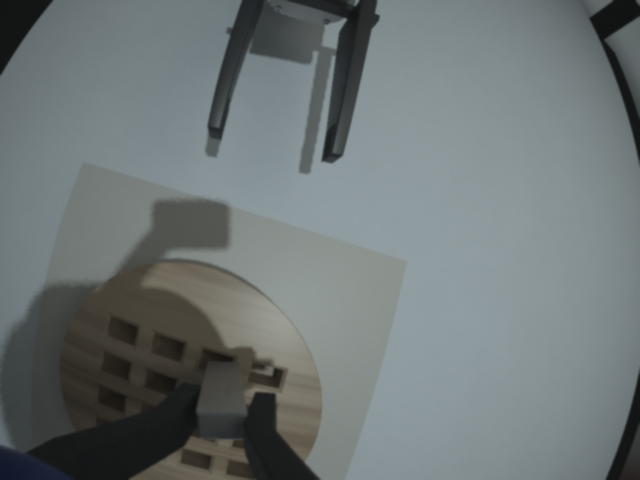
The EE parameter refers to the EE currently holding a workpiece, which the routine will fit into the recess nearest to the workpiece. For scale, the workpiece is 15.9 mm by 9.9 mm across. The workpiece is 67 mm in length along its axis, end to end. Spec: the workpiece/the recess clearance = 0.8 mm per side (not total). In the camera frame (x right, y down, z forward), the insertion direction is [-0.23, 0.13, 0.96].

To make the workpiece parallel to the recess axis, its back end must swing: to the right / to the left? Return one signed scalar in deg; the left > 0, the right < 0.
3
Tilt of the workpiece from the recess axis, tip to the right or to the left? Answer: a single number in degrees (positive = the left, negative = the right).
3
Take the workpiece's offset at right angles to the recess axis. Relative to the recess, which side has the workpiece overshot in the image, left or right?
Right
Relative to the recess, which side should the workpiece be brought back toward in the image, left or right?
Left
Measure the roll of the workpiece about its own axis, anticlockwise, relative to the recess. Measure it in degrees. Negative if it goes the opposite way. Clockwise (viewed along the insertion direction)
13
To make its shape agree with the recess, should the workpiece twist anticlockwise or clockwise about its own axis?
clockwise
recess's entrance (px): [215, 363]
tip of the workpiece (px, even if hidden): [223, 370]
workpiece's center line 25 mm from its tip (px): [223, 386]
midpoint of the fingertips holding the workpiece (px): [228, 404]
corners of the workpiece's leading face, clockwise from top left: [209, 362], [237, 363], [237, 378], [210, 377]
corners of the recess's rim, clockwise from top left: [202, 349], [234, 358], [229, 378], [197, 369]
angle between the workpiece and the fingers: 19°
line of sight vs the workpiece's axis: 16°
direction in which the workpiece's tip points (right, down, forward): [-0.29, 0.13, 0.95]
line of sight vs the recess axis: 17°
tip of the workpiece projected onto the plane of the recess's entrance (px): [224, 368]
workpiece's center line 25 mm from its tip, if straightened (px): [219, 386]
